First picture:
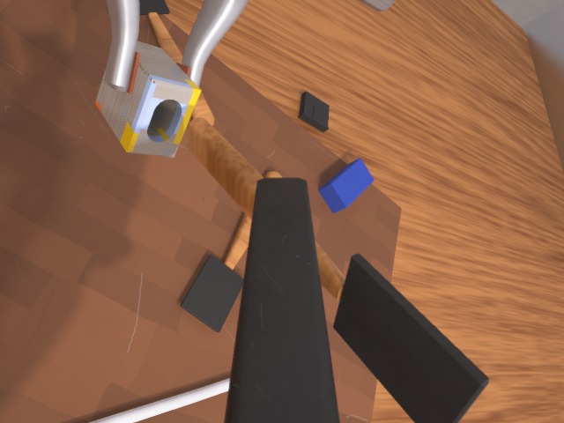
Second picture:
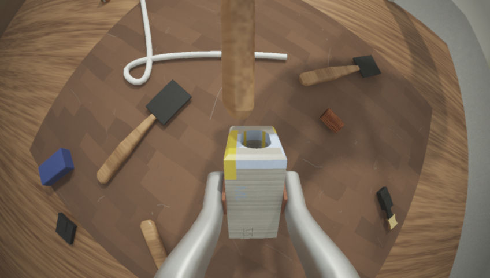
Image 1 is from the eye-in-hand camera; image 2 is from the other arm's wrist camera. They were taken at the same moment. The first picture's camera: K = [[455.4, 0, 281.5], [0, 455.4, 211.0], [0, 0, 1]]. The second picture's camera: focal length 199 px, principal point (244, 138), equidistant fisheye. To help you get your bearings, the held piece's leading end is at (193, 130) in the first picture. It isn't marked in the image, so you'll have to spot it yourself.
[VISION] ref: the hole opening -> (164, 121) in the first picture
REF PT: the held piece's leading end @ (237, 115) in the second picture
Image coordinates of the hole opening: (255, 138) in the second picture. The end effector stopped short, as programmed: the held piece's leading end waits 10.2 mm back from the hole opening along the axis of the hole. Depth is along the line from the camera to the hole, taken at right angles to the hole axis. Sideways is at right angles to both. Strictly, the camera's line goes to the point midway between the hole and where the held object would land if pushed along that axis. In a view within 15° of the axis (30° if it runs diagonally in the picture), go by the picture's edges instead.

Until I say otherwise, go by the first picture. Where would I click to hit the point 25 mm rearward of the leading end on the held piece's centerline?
(225, 164)
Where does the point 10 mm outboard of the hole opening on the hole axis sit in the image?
(175, 134)
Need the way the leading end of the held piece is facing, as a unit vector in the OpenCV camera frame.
[-0.56, -0.58, 0.59]
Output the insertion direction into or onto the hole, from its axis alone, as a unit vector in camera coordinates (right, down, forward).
[-0.54, -0.62, 0.57]
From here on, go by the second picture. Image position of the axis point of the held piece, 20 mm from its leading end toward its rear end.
(237, 59)
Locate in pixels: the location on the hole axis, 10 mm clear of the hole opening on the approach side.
(255, 113)
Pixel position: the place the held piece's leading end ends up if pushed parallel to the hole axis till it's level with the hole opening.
(238, 141)
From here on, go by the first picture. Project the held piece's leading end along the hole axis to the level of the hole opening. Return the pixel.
(182, 117)
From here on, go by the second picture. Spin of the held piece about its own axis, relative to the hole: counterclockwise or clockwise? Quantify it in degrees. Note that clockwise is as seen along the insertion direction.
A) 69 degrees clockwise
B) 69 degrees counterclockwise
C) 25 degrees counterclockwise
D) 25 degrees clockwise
C
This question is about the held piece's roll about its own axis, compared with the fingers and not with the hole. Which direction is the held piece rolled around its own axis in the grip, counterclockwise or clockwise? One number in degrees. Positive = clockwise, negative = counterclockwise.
6
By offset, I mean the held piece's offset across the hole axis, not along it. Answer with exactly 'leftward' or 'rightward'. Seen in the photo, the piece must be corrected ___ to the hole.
rightward
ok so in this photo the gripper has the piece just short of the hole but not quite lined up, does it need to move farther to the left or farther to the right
farther to the right
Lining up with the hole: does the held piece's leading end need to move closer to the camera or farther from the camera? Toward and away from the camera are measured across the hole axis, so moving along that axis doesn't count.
Farther
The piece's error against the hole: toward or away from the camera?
Toward
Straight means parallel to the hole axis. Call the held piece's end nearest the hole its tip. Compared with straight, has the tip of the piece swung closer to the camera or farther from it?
farther
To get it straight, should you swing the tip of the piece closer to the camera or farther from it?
closer
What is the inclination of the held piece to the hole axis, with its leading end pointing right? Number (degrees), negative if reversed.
0
